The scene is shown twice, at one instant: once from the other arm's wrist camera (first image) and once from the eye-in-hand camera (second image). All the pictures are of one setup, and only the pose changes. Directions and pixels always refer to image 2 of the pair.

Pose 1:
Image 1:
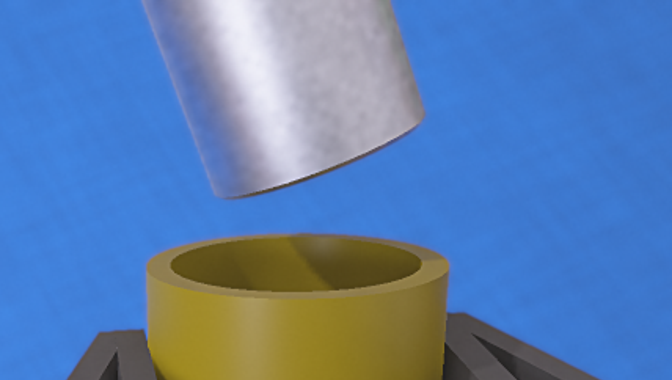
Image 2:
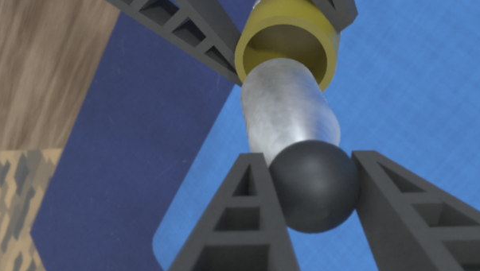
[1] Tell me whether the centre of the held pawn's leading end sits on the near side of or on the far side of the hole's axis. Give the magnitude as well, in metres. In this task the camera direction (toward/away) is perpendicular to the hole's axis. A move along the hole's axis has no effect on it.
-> 0.0041 m to the far side
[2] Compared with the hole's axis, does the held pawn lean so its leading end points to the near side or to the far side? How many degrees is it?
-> 14.7 degrees to the far side
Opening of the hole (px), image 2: (284, 63)
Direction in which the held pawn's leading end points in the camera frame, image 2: [-0.01, -0.54, 0.84]

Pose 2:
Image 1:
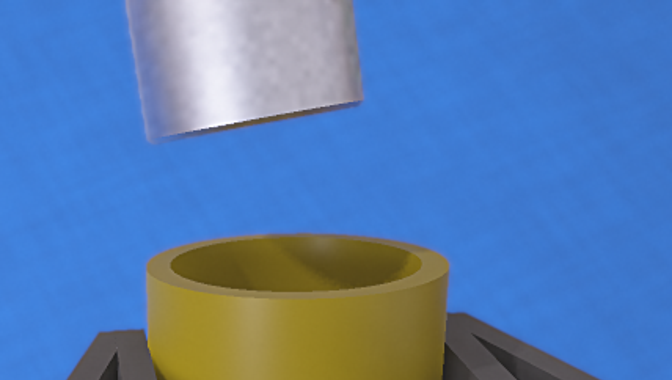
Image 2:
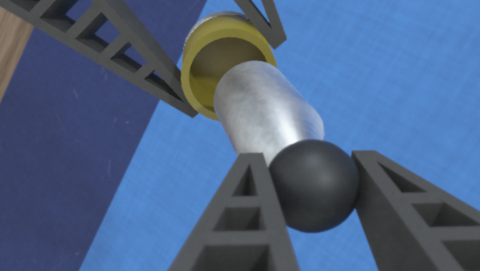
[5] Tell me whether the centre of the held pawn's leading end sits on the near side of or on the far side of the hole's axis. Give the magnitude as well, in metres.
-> 0.0024 m to the far side
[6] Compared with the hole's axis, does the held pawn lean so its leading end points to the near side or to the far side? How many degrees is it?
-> 3.1 degrees to the near side
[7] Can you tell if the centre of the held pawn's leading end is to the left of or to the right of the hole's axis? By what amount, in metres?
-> 0.0049 m right
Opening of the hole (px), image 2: (229, 77)
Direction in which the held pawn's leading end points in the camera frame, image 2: [-0.17, -0.52, 0.84]
